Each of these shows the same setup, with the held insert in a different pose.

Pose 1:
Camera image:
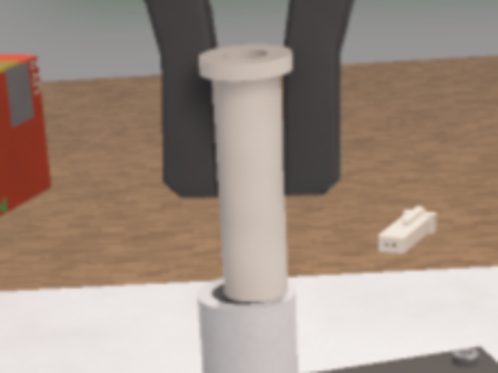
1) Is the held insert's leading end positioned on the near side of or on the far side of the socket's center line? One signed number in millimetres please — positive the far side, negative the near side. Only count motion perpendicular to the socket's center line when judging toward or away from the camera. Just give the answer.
0

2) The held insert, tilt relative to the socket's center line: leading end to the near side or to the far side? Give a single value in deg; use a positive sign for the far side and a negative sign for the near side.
0

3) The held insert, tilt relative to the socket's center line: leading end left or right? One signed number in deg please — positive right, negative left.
0
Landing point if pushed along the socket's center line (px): [256, 291]

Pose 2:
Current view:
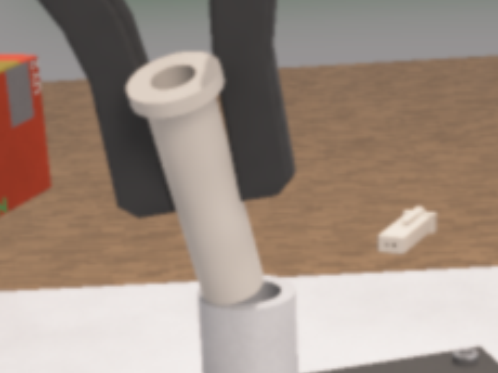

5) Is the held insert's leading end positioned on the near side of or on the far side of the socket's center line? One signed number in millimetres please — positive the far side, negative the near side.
-1

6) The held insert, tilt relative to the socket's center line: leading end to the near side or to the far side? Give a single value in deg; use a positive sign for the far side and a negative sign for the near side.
16

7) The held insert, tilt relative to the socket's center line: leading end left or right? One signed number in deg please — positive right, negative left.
11
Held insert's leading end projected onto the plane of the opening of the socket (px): [233, 295]

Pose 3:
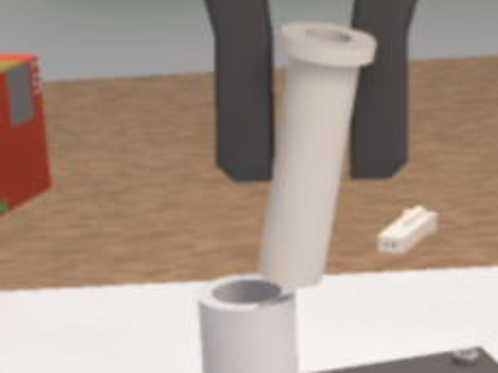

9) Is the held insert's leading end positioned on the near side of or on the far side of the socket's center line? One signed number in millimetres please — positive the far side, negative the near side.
-3

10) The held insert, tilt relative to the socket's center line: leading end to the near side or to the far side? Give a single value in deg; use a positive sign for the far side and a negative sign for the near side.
3

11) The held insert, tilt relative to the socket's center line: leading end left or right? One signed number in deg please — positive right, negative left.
-10
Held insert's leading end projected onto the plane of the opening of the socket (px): [291, 298]

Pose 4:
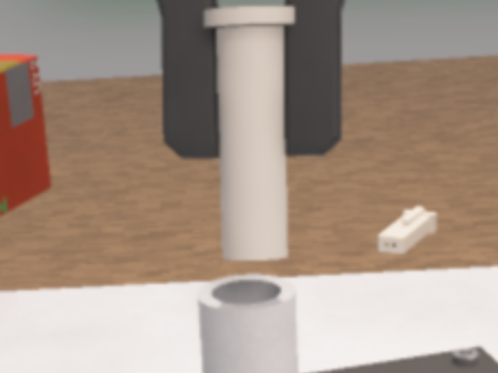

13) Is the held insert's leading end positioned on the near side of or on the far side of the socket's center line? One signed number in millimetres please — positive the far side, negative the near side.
-2

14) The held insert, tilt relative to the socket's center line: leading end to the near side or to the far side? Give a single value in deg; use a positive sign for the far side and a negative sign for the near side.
-13

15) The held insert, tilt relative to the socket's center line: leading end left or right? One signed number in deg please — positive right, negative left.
-1
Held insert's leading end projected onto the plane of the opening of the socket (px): [256, 295]

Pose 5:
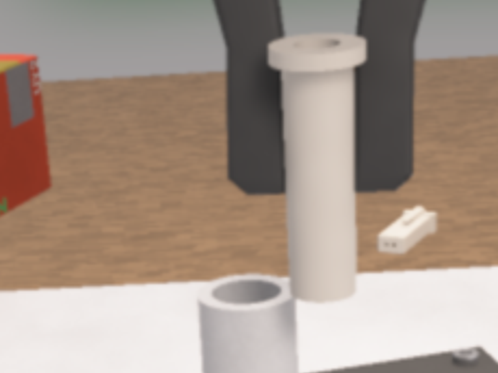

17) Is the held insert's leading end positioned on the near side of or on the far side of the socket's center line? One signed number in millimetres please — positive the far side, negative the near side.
-8

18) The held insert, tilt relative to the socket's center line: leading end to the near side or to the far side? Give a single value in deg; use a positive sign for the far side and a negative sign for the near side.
0

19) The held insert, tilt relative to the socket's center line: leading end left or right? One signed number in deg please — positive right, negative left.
0
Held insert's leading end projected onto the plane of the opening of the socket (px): [323, 309]

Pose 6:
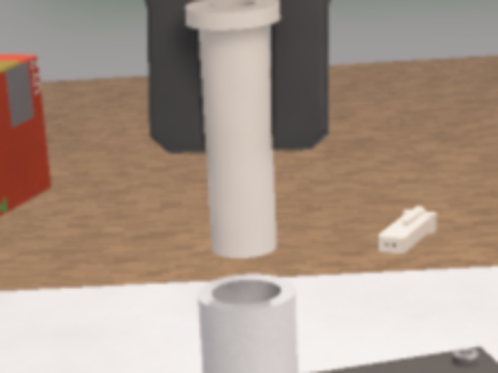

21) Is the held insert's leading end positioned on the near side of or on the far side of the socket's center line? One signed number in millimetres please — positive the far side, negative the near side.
0

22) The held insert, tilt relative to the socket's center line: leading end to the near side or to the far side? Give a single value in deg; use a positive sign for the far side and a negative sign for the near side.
0

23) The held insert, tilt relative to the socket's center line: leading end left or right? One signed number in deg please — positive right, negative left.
0
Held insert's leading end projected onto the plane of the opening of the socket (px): [246, 291]

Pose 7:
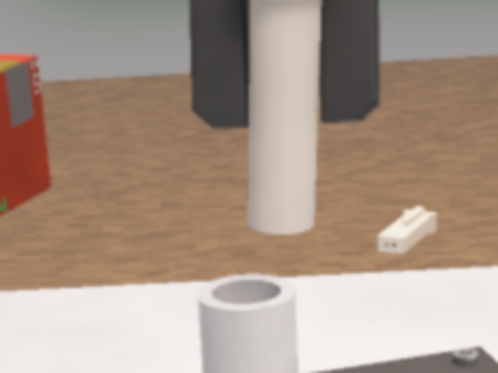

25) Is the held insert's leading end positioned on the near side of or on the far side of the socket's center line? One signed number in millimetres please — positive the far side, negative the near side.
-2

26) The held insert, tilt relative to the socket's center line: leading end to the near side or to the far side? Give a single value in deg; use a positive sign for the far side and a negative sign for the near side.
1

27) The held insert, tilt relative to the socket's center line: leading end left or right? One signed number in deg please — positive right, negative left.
-3
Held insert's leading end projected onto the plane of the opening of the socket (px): [283, 295]

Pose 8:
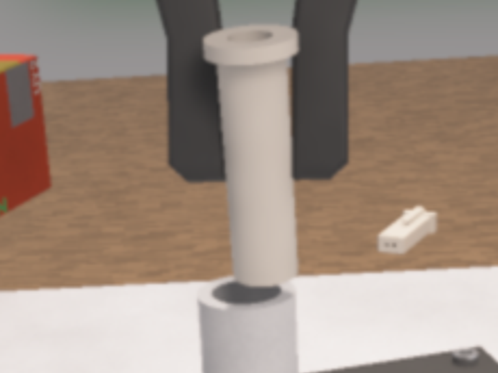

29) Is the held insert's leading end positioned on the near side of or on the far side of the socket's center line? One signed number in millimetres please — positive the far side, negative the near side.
-1

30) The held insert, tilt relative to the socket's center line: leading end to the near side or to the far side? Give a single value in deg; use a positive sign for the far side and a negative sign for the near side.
3

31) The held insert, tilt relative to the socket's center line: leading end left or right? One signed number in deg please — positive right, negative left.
1
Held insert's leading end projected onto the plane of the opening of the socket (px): [266, 293]
